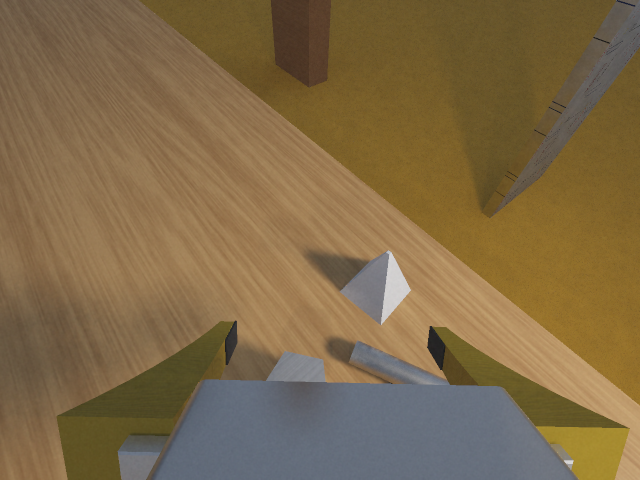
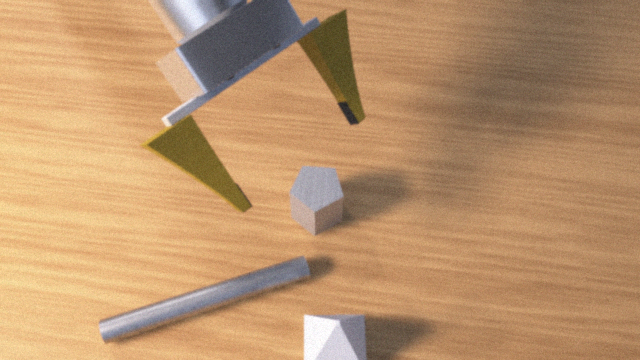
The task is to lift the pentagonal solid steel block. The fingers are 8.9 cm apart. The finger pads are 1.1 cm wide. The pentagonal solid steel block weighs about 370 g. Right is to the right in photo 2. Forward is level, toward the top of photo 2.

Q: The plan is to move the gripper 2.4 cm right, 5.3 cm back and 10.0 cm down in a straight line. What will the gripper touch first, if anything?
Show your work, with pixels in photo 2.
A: Path of the gripper's tip: (304, 163) to (338, 293)
Height above the table: 10.7 cm to 0.7 cm
After 10.1 cm, a finger hits the pentagonal solid steel block at (340, 188).
Answer: The pentagonal solid steel block
